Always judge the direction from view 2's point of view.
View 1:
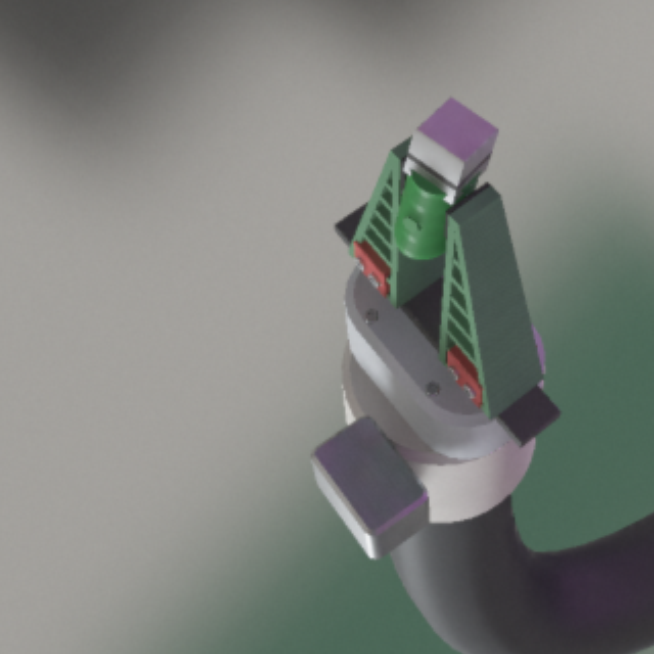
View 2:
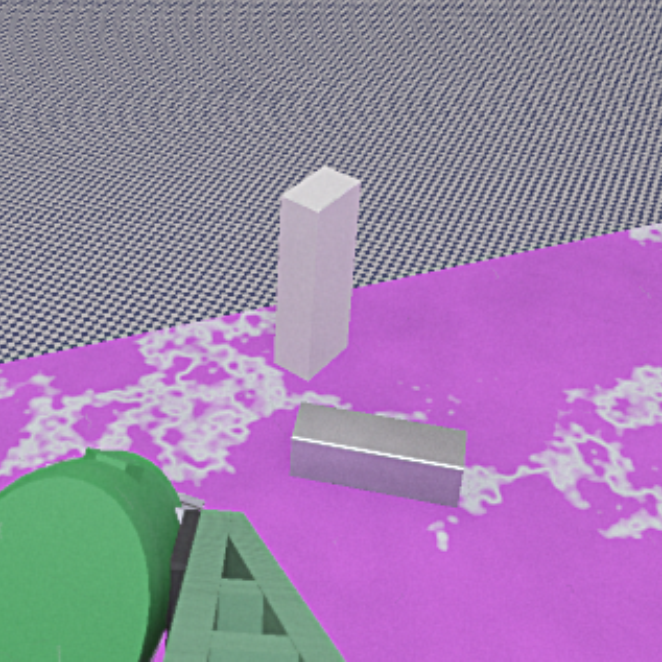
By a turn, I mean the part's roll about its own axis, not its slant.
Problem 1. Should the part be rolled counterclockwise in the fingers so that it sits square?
Yes
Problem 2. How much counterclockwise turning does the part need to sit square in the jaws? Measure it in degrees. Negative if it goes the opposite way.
+14
